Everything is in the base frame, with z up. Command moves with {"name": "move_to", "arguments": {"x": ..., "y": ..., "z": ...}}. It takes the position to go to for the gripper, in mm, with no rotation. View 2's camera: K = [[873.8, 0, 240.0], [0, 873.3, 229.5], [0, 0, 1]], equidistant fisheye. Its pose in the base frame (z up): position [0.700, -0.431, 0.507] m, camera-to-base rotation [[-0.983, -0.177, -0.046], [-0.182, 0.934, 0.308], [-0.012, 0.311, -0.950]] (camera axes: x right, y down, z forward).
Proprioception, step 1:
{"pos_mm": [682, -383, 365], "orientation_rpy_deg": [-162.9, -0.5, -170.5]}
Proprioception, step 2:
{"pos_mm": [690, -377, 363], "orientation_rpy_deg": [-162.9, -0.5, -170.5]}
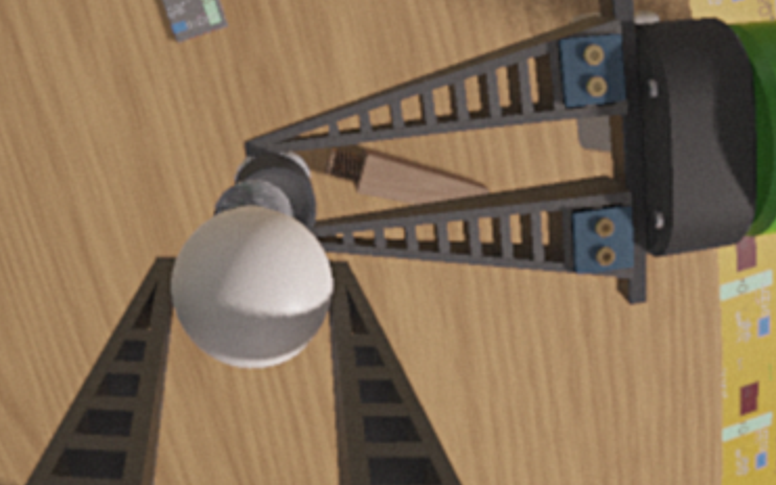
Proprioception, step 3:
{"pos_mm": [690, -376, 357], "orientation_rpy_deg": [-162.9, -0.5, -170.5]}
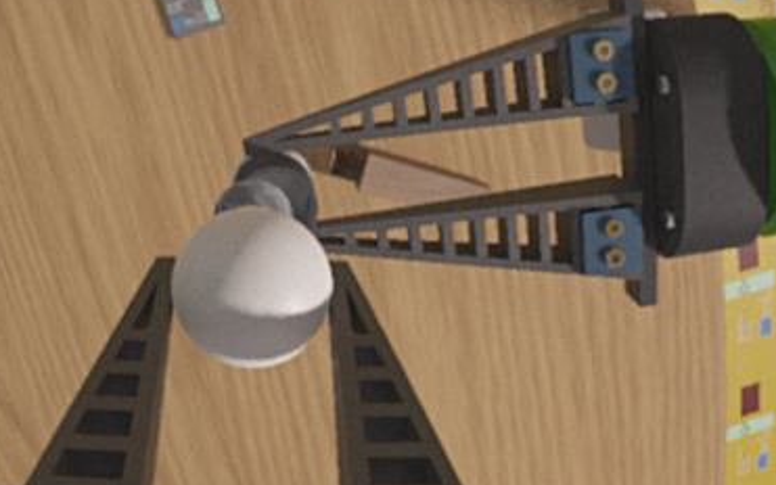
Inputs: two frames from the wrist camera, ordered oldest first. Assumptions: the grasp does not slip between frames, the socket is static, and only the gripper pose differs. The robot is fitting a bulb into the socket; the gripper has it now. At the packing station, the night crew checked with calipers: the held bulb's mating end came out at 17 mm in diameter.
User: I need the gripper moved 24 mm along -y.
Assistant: {"name": "move_to", "arguments": {"x": 690, "y": -400, "z": 357}}
